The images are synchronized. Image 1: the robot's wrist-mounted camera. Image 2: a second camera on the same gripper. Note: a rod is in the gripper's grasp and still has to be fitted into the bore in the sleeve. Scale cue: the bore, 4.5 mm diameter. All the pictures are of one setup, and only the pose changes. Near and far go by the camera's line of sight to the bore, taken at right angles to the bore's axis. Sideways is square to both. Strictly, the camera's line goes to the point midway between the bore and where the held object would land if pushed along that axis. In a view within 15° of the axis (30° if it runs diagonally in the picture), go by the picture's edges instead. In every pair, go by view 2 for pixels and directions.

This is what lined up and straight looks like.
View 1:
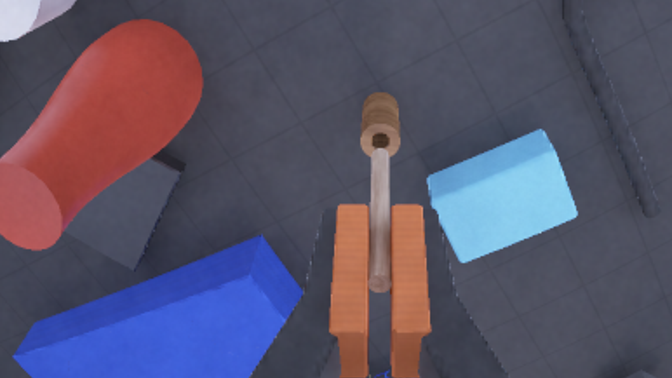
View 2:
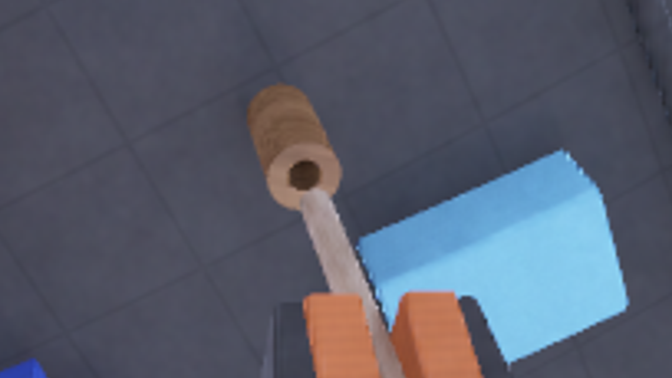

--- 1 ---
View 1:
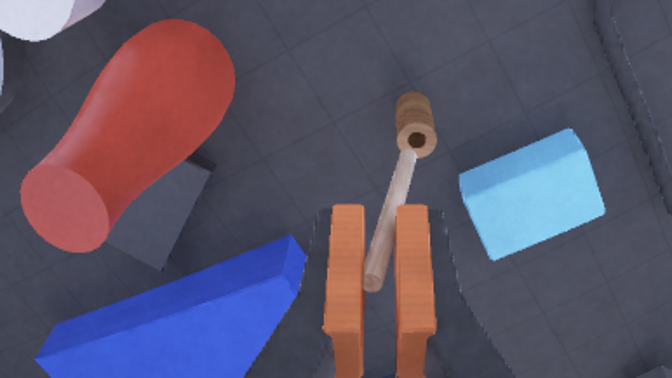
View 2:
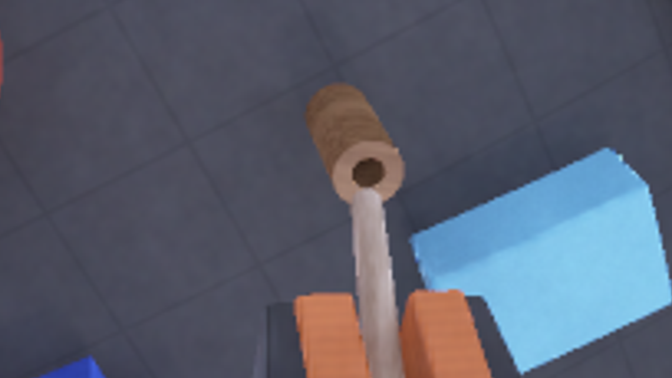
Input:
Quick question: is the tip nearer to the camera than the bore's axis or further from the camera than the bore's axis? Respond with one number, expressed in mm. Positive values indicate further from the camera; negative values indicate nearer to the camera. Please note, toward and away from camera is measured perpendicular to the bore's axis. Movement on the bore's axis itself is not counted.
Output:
-1.7
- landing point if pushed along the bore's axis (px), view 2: [350, 171]

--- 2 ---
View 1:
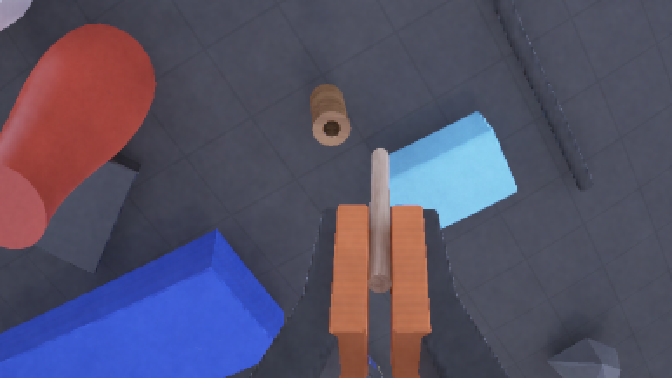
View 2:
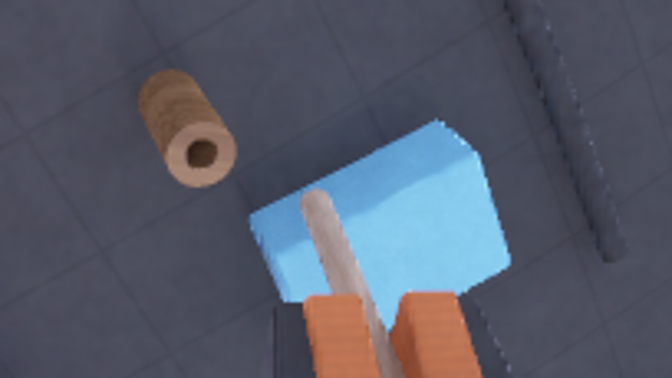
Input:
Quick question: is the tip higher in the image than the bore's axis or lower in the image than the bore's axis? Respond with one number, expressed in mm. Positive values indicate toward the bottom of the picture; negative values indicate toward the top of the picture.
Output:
-0.8
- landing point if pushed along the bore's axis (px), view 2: [271, 144]

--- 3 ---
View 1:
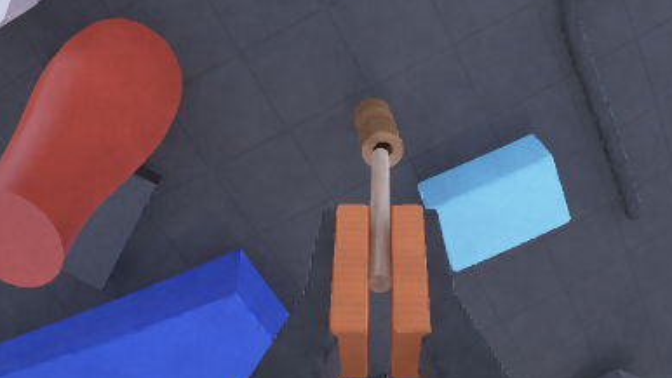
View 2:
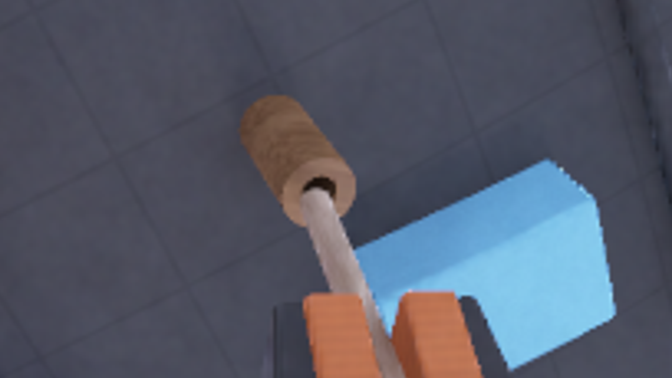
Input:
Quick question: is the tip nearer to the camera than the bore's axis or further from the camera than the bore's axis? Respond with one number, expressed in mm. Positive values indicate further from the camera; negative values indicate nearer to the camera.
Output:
+0.6
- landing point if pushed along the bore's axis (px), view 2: [314, 201]

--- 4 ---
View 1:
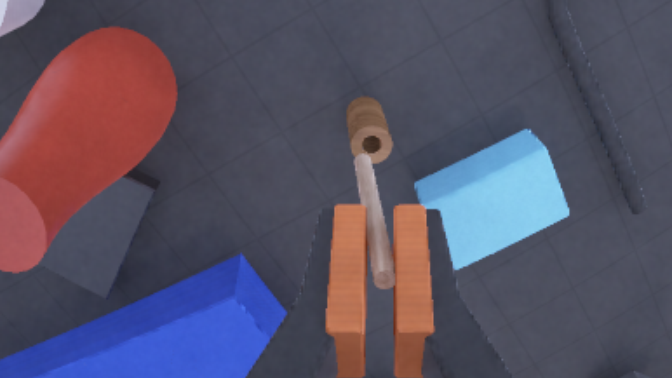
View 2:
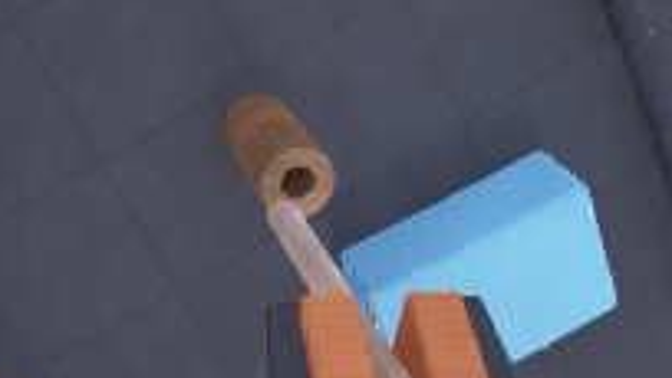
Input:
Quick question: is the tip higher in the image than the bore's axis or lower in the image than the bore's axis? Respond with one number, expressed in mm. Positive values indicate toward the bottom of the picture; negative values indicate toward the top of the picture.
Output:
+3.4
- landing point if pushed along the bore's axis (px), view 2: [278, 209]
